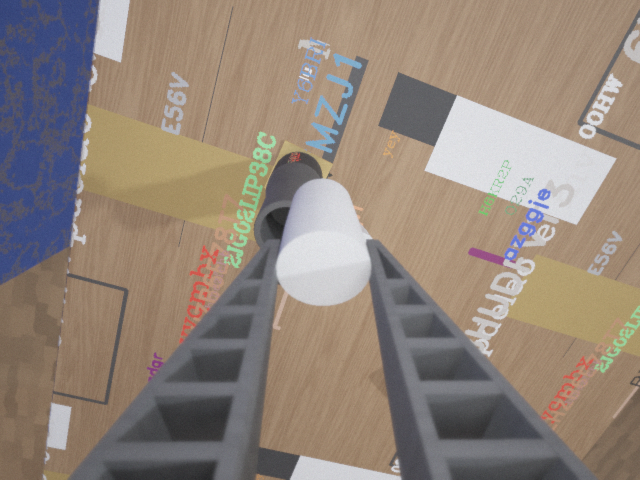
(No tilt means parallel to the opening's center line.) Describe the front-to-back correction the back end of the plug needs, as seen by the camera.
Leaning toward the camera
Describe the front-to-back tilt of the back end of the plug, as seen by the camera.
Leaning away from the camera
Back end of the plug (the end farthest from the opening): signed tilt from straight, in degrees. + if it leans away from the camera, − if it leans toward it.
10°
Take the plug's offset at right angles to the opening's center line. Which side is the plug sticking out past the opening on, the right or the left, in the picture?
right
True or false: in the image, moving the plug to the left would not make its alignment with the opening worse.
True
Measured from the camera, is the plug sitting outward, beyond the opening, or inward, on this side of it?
Inward
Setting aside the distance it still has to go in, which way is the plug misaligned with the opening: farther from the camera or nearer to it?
Nearer
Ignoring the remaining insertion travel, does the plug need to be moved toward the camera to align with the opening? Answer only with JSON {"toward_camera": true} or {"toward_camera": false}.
{"toward_camera": false}
